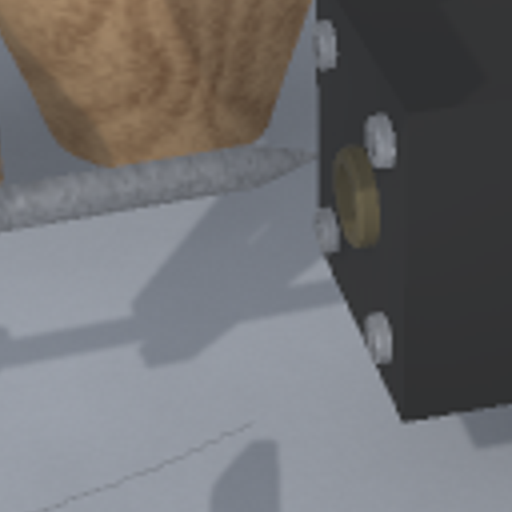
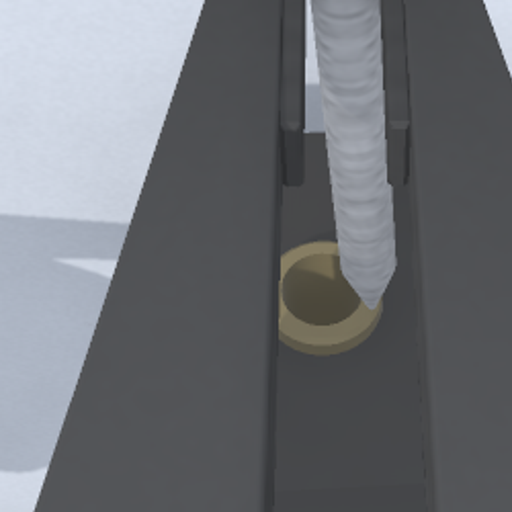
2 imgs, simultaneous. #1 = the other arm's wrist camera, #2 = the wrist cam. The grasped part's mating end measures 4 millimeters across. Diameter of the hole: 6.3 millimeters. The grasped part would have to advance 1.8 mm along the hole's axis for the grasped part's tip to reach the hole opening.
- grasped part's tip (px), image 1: (316, 155)
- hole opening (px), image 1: (345, 198)
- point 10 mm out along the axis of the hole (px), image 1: (236, 214)
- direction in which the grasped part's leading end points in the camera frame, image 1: [0.96, -0.17, 0.24]
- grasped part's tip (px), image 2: (371, 306)
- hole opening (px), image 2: (322, 288)
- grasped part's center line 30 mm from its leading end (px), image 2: (349, 40)
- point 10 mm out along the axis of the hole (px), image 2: (320, 214)
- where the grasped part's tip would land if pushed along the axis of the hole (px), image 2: (371, 318)
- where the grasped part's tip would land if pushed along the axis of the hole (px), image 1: (335, 152)

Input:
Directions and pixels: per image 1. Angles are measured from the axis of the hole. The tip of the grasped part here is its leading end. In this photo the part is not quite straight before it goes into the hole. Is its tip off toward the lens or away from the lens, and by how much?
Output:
Away from the lens, 3°

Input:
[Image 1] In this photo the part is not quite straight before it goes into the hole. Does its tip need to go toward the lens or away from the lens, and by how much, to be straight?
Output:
Toward the lens, 3°

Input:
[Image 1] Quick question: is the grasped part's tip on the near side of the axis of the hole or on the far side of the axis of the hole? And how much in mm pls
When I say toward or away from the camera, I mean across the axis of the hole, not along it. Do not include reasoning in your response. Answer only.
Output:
far side, 1.6 mm

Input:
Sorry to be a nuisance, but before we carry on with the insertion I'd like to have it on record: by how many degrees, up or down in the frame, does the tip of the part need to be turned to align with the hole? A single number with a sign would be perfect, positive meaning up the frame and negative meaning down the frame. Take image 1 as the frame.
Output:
-2°

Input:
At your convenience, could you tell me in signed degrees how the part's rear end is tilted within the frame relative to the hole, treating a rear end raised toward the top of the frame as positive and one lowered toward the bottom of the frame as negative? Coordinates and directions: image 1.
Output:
-2°

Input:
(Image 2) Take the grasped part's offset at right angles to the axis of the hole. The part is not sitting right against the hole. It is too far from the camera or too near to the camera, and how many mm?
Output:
Too near to the camera, by 2.6 mm.

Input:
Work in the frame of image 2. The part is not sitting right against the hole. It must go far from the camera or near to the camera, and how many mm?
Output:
Far from the camera, by 2.6 mm.
